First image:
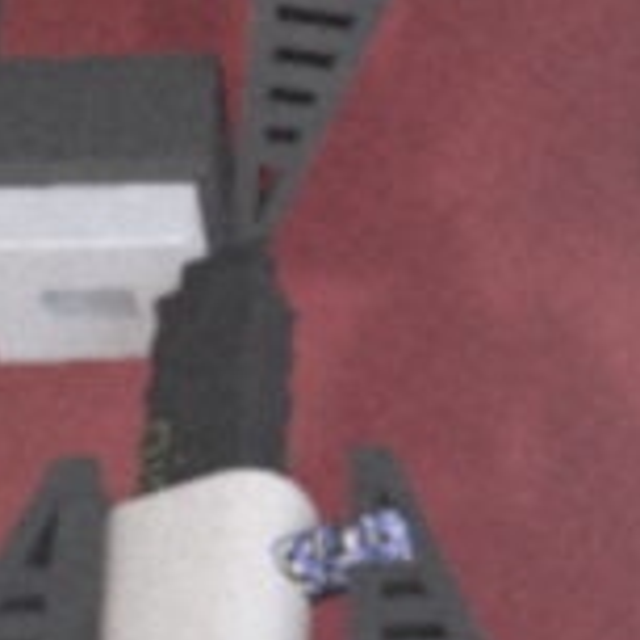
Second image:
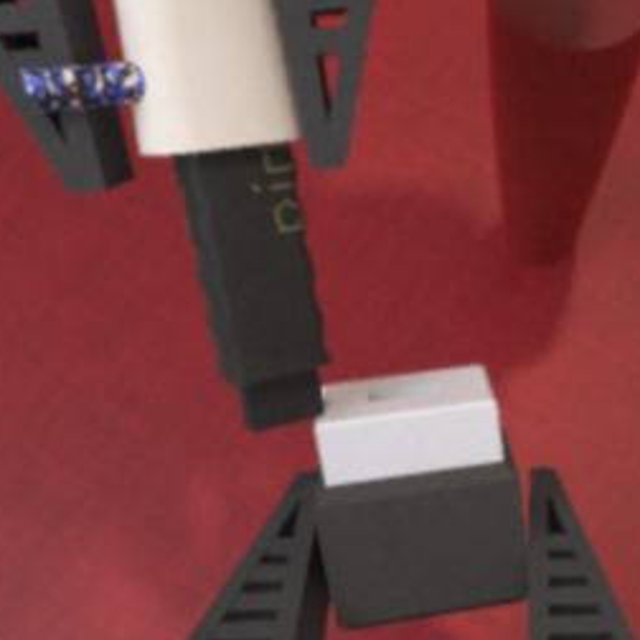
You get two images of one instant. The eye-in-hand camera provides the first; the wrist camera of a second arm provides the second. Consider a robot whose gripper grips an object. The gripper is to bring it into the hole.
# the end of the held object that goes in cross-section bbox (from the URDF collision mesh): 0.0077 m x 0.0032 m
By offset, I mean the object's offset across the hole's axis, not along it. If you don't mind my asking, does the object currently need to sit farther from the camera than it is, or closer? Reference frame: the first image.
farther
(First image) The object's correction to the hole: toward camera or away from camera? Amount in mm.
Away from camera, 7.2 mm.
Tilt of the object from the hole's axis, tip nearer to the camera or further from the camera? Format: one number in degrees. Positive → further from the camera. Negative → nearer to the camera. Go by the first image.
0
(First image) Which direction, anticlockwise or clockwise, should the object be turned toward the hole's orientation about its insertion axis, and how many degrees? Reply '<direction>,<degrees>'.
clockwise,22
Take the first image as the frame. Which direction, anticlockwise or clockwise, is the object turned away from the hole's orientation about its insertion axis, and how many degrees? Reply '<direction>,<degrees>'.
anticlockwise,22
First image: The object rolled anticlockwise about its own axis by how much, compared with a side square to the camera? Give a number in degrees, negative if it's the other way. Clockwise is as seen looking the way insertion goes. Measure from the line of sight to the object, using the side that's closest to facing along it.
32
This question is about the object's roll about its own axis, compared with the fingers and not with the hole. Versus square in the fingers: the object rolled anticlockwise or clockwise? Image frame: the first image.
Anticlockwise
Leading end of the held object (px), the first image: [229, 261]
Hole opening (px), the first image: [89, 304]
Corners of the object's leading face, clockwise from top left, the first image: [178, 262], [261, 233], [280, 259], [198, 288]
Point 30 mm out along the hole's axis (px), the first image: [46, 603]
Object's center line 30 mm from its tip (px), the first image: [208, 560]
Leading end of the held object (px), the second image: [285, 420]
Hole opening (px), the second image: [405, 392]
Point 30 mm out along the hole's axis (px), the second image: [360, 100]
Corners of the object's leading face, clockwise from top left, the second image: [243, 426], [316, 407], [327, 414], [252, 434]
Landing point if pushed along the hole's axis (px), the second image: [286, 421]
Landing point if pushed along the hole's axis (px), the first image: [229, 259]
